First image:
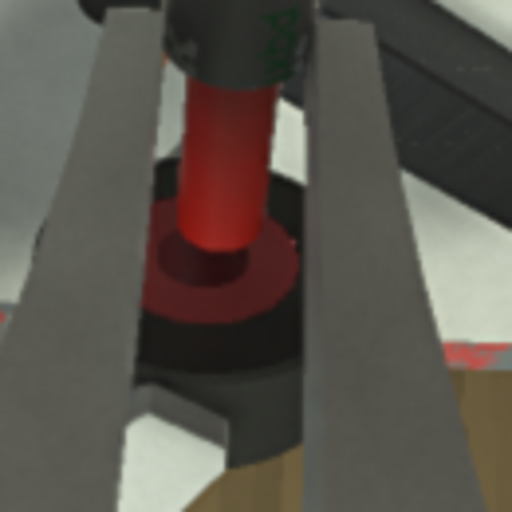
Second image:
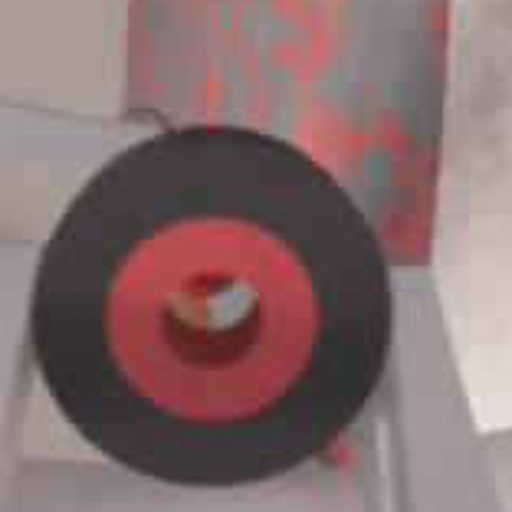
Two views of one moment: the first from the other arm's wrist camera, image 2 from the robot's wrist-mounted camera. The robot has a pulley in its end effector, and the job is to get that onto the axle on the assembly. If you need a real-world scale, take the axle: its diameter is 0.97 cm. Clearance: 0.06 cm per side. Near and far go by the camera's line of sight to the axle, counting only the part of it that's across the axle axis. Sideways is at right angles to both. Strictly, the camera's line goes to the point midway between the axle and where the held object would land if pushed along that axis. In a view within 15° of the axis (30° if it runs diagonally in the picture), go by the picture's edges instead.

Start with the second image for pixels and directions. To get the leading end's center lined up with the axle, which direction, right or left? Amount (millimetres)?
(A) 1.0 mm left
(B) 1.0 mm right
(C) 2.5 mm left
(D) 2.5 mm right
B

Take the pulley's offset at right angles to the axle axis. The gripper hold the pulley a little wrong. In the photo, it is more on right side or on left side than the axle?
Left side

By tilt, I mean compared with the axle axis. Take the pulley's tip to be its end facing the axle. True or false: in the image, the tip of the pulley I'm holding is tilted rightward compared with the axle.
True

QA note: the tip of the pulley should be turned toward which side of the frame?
Left

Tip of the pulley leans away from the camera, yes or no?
Yes

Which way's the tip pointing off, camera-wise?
Away from the camera.

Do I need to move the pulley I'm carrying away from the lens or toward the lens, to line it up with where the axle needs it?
I need to move it toward the lens.

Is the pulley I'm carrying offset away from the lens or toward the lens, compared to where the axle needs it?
It's offset away from the lens.
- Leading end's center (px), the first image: [202, 255]
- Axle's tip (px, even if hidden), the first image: [219, 229]
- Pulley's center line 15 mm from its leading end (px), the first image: [194, 345]
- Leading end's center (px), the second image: [211, 285]
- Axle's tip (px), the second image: [208, 263]
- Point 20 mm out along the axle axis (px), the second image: [233, 308]
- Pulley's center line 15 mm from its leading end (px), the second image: [211, 320]
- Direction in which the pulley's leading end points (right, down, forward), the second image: [0.11, -0.07, 0.99]
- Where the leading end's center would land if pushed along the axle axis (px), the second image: [206, 275]
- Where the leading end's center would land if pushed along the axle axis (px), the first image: [205, 228]
